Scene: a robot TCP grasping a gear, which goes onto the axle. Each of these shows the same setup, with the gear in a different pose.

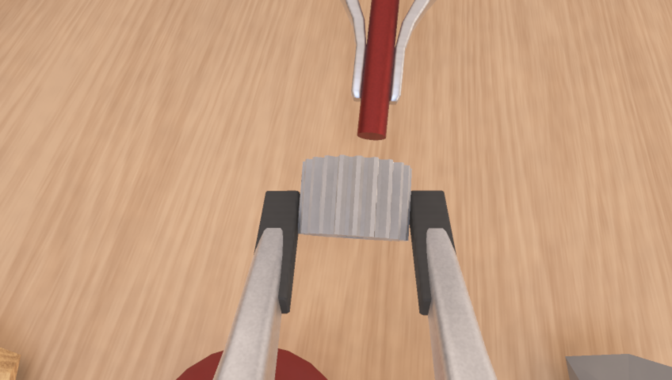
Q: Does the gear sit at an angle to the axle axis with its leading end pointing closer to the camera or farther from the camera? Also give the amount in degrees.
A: closer, 0.2°
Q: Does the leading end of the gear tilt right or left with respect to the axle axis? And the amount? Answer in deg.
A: left, 2.4°
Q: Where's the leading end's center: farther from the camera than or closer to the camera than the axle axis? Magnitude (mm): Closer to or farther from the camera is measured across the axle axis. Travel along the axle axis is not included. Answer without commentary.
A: closer, 2.3 mm
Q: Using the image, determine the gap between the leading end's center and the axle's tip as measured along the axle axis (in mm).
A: 10.8 mm

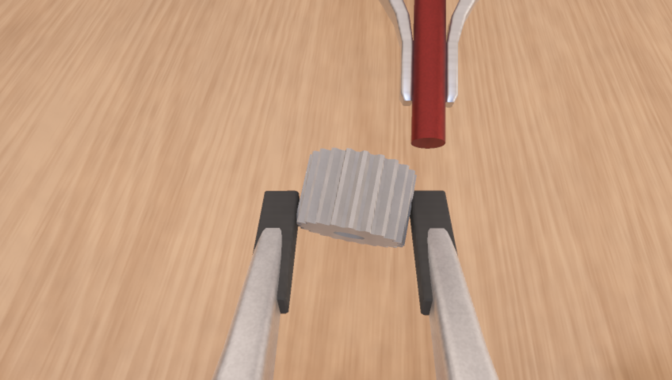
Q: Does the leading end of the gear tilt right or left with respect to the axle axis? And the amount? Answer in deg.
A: right, 8.4°
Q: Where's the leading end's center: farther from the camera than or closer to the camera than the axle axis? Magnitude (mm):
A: farther, 16.4 mm
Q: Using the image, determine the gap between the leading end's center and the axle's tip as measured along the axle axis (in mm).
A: 2.7 mm

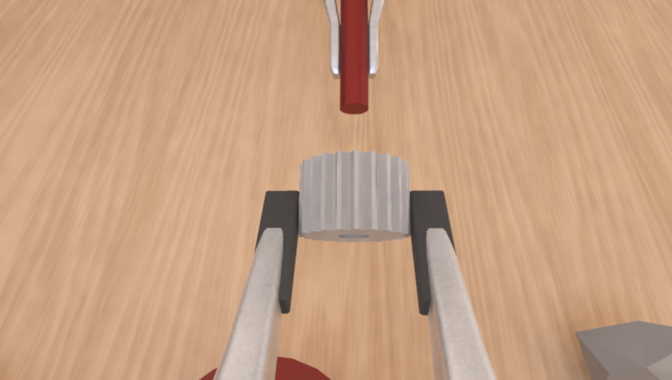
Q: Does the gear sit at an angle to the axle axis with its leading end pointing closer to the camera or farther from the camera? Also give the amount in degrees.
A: 0.0°
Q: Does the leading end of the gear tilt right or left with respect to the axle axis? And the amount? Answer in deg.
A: 0.0°
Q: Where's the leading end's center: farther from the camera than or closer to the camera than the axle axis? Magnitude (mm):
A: 0.0 mm
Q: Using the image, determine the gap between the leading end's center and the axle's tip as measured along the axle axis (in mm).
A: 19.5 mm

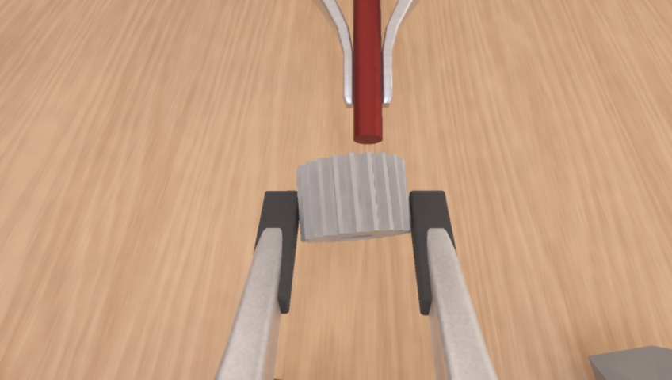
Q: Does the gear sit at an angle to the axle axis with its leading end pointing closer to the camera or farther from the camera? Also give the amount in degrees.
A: closer, 2.5°
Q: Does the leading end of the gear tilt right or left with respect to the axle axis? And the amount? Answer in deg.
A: left, 5.2°
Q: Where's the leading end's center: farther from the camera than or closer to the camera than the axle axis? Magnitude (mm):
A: farther, 0.1 mm
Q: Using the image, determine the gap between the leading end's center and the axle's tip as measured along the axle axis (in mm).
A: 8.9 mm
